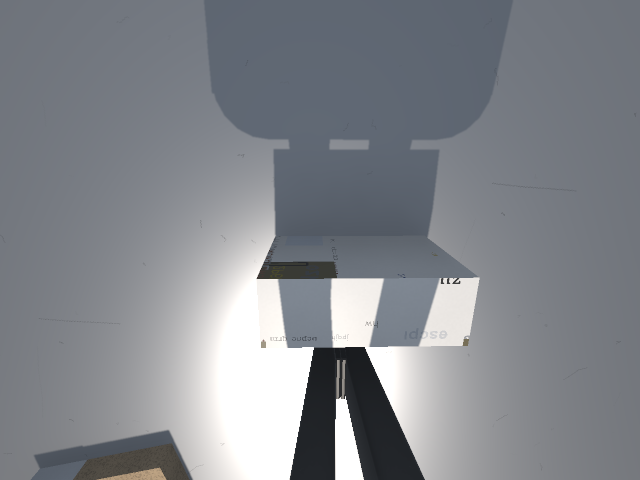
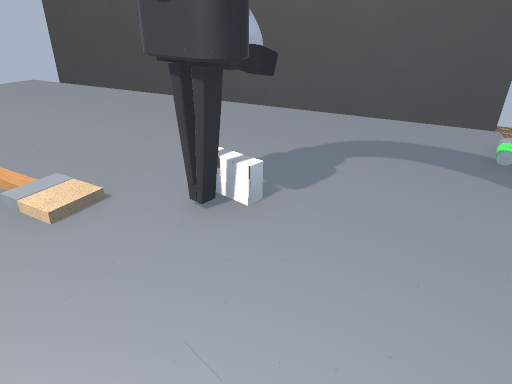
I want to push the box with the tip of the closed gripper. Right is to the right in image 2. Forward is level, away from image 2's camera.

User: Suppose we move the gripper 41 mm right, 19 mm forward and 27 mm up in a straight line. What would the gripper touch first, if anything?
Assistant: The box
